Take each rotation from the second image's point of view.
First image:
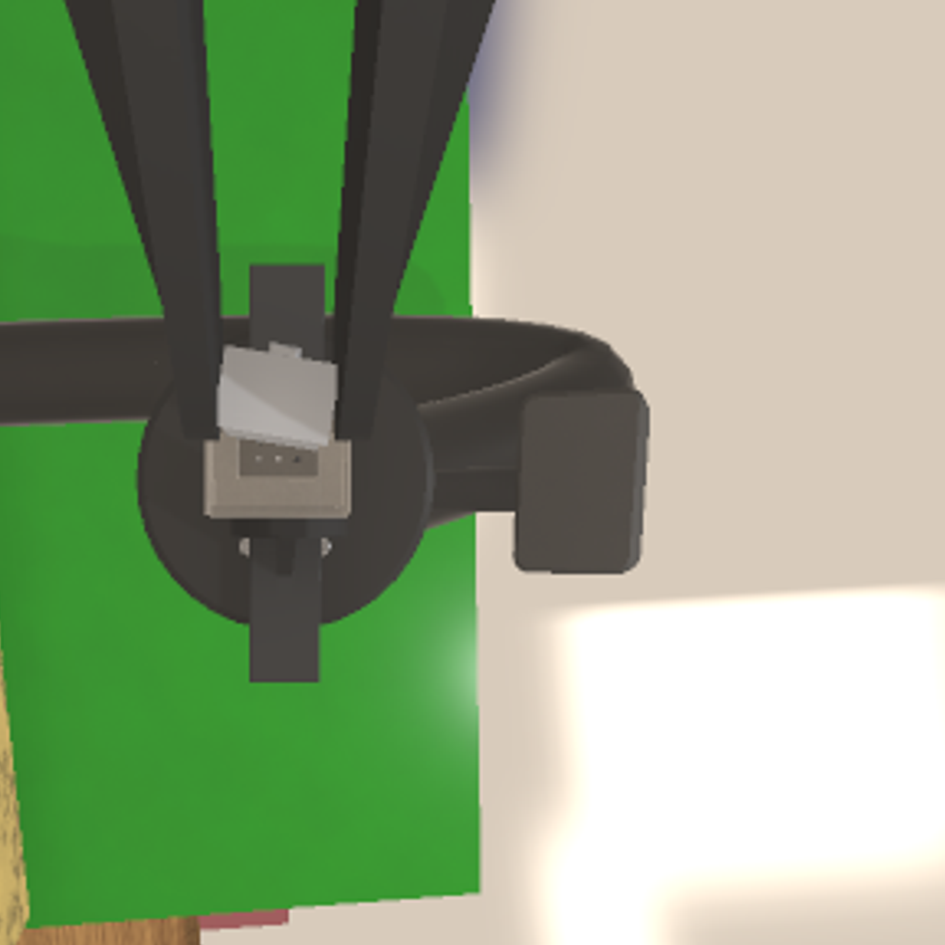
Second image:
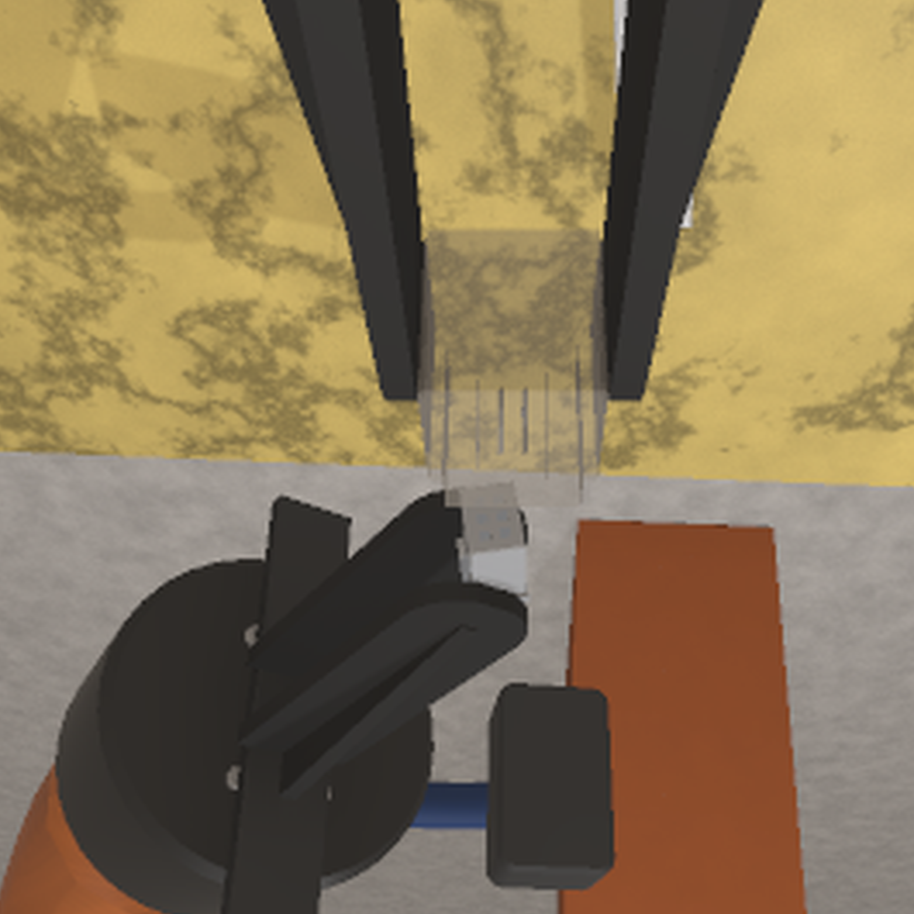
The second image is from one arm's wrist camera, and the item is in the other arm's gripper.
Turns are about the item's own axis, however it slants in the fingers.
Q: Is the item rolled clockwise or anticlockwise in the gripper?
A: anticlockwise
